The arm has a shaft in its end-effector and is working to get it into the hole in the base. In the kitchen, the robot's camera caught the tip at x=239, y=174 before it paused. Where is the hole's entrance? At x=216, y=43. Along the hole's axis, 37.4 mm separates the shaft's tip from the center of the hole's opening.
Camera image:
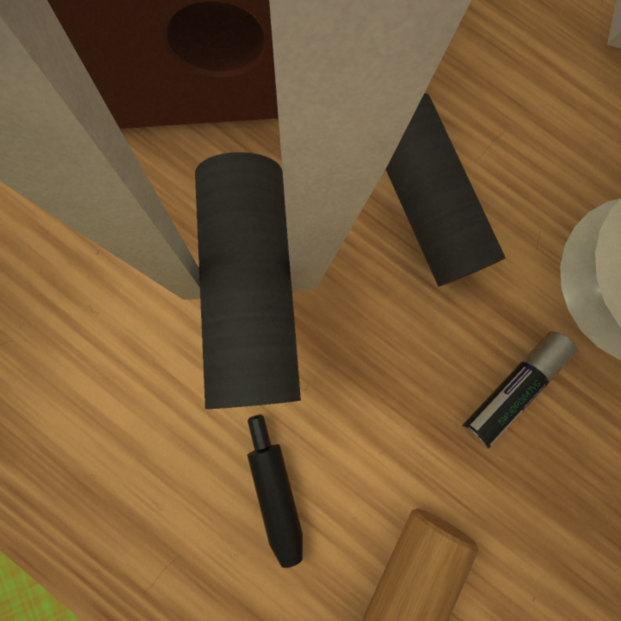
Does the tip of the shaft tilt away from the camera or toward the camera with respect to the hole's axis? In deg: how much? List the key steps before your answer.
If it were straight, the shaft would be seen about 66° from end-on
It's seen about 63° from end-on
Its back end leans 66 - 63 = 3° toward the camera, so its tip points away from the camera
Answer: away, 3 degrees
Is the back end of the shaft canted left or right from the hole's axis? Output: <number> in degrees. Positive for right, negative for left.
0
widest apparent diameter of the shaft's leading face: 87 px
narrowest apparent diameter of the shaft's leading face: 42 px
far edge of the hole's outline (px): x=219, y=74
